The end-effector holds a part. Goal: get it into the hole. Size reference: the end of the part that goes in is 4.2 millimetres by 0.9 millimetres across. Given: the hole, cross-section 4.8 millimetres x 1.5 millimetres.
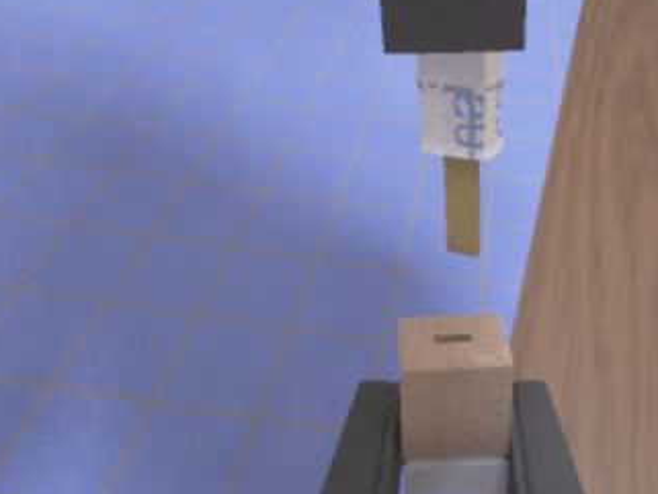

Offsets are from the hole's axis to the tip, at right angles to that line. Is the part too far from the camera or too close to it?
Too far from the camera, by 3.1 mm.

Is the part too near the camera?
No

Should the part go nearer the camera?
Yes

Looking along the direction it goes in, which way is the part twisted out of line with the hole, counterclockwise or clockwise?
It's twisted 31.3° clockwise out of line.

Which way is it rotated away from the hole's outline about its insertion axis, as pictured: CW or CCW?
CW

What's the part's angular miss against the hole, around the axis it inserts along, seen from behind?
31.3 degrees clockwise

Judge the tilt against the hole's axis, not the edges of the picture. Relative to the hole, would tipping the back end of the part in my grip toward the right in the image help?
Yes

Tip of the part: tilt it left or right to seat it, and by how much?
Left by 1.9°

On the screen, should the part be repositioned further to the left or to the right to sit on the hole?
It should be repositioned further to the left.

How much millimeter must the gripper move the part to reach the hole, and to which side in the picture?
1.2 mm to the left

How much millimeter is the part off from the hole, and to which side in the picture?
1.2 mm to the right
